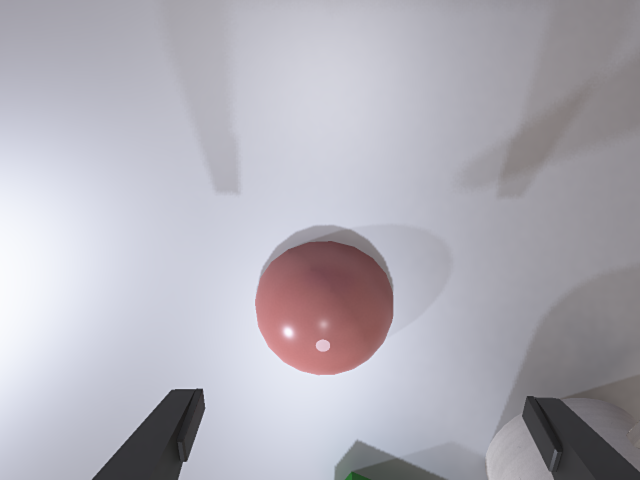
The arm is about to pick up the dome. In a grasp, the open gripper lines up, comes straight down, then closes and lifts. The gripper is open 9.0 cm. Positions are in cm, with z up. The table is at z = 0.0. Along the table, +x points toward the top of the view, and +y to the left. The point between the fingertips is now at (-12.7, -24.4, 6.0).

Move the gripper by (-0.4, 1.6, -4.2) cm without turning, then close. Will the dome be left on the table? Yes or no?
Yes
